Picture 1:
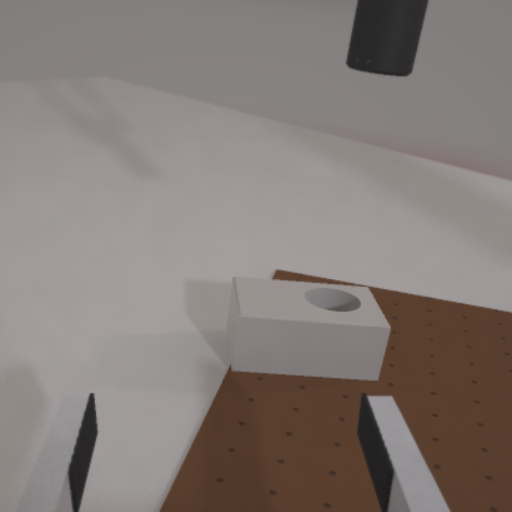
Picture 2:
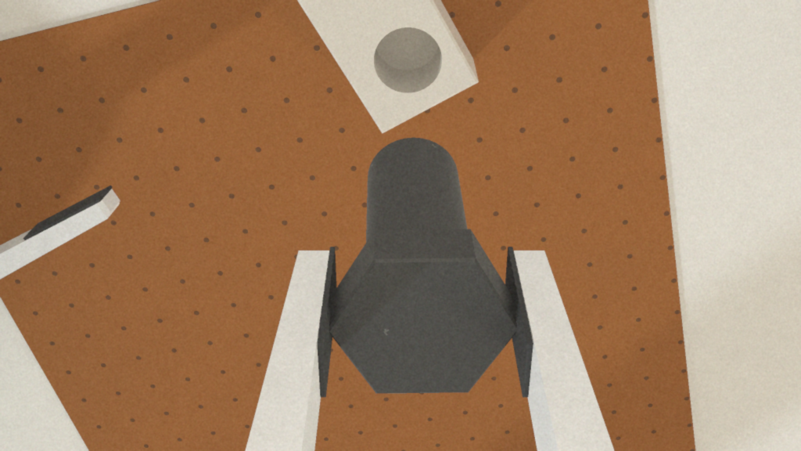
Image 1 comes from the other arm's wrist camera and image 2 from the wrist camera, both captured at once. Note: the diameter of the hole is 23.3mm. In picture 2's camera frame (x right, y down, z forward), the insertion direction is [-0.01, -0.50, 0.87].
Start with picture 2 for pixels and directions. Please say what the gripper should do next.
It's lined up and straight, so push it straight in.
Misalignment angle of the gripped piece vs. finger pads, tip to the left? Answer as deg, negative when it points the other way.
+1
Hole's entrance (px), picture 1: (332,299)
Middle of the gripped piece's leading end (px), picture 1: (378,71)
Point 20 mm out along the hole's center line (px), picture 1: (341,253)
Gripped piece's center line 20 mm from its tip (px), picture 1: (391,6)
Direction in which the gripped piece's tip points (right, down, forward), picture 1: [-0.11, 0.87, 0.49]
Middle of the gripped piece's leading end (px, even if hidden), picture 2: (412,176)
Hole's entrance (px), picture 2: (407,60)
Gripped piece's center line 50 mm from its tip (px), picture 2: (420,289)
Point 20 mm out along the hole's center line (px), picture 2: (408,82)
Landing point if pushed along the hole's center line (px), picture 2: (407,60)
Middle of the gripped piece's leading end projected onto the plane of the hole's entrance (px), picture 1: (332,299)
